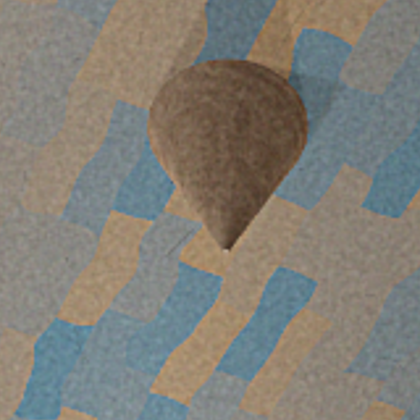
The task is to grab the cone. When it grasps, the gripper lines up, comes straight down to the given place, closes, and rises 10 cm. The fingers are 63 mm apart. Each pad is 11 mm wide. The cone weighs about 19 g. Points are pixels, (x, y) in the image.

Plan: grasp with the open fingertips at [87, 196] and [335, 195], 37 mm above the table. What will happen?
It's held firmly, and lifts cleanly.
